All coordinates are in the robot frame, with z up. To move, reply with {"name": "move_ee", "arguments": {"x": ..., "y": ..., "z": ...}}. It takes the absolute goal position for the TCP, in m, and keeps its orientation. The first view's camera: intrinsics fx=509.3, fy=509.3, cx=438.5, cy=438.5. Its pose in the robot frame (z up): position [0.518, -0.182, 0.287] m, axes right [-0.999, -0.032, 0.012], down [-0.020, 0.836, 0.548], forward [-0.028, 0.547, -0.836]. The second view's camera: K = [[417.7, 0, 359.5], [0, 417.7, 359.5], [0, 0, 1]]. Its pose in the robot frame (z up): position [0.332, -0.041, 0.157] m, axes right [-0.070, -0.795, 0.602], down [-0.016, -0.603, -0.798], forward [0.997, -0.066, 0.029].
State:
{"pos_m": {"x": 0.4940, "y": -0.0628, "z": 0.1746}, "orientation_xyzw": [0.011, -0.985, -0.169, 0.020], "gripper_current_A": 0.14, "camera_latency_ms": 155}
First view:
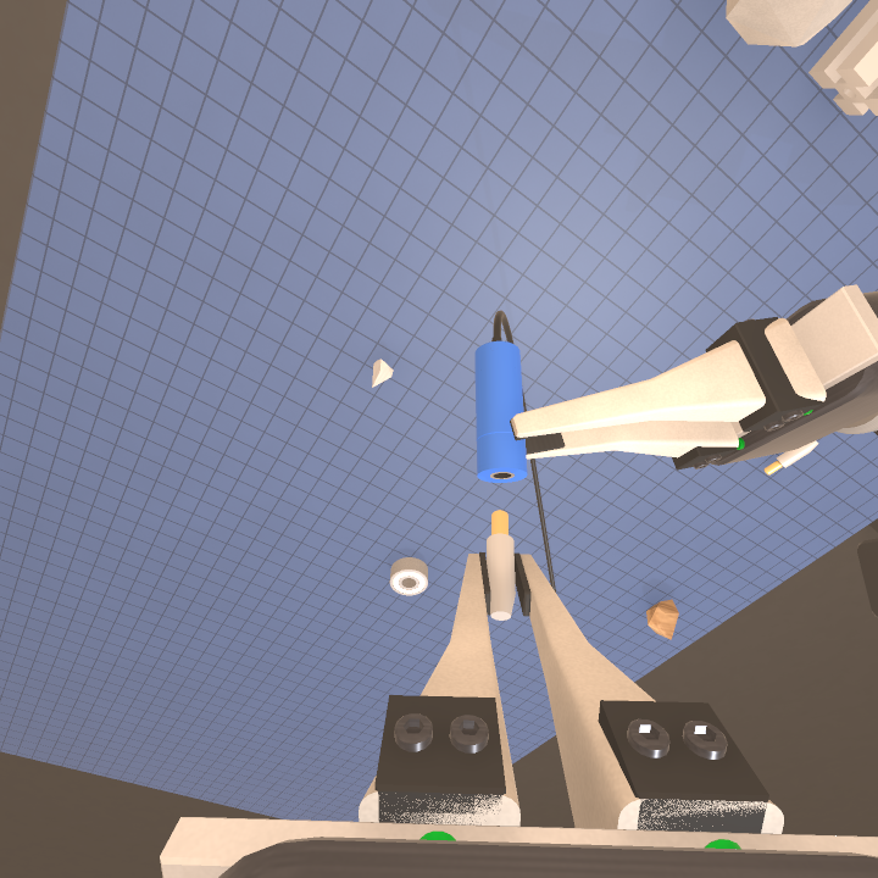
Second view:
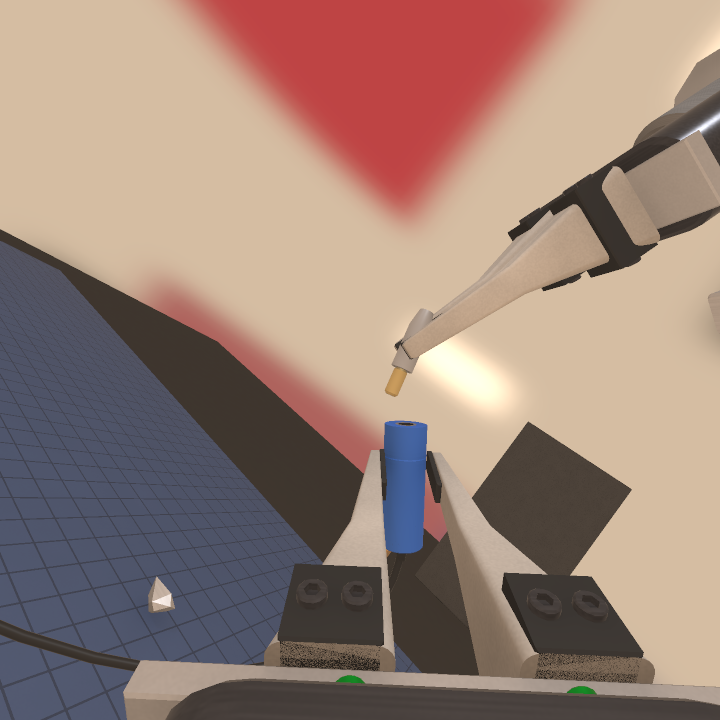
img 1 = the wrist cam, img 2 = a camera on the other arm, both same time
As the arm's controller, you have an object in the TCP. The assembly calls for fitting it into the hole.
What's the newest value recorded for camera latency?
155 ms

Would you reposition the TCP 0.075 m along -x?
{"name": "move_ee", "arguments": {"x": 0.4190, "y": -0.0628, "z": 0.1746}}
